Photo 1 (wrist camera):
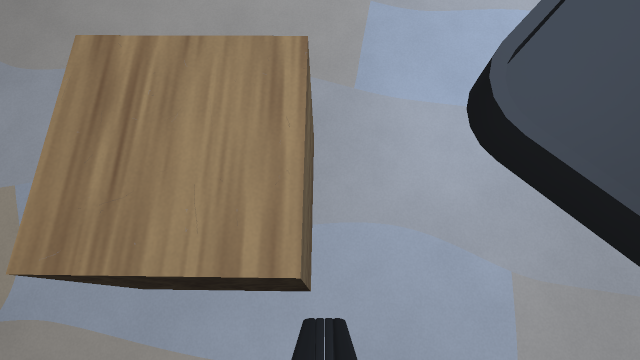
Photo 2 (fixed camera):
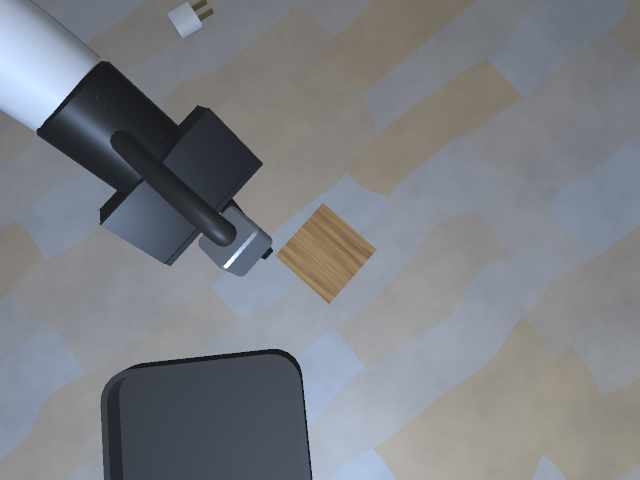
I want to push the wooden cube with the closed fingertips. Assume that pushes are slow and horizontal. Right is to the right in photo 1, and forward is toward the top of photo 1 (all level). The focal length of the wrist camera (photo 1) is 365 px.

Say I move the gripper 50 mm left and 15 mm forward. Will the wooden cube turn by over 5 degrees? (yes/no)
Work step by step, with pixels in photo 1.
The push goes from [324, 322] to [151, 266].
In photo 1, it goes mostly left.
The center of mass is at [211, 183]. Projected to the push's height, it's at [215, 187].
The push's line passes below the center of mass.
Pushing left, below the center of mass, turns it clockwise.
Answer: yes
